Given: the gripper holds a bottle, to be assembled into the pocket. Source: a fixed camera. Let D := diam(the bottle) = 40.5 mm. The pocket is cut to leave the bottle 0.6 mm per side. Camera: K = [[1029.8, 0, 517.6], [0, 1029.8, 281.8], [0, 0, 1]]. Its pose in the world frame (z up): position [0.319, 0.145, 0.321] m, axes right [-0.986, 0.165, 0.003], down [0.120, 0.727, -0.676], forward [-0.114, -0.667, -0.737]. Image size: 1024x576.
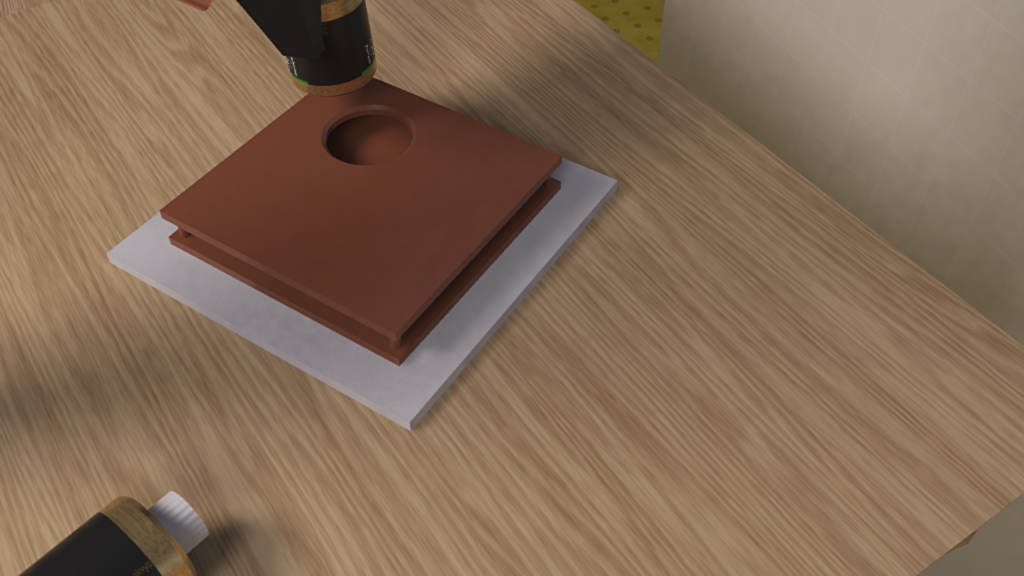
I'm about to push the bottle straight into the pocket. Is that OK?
Not yet. Tilt the bottle's upper end 3° right and 2° toward the camera, pivoting on its bottom. Move the bottle 12 mm right and 22 mm toward the camera. Then slide it straight in.
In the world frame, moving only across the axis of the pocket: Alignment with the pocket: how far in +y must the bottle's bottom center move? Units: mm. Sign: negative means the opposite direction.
+21
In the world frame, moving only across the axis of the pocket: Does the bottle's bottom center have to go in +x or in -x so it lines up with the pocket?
-x
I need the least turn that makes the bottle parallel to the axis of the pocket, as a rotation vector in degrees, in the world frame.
[-2, -3, 0]
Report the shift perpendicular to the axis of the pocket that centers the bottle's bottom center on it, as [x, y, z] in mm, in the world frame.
[-12.4, 21.4, 0.0]
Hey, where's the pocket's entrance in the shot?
(368,134)
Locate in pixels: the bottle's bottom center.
(335,74)
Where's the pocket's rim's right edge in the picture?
(412,128)
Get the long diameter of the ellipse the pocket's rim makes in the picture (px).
88 px
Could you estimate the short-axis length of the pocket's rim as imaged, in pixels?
55 px
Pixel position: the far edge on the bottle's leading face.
(332,53)
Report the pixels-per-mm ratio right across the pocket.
2.1
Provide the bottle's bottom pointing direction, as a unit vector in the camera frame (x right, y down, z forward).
[0.06, 0.70, 0.71]
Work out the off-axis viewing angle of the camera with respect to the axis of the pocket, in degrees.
51°
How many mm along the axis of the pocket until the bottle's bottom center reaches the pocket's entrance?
20 mm
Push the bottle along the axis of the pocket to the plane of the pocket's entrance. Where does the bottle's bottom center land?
(340,109)
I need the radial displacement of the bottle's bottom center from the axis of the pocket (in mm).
25 mm
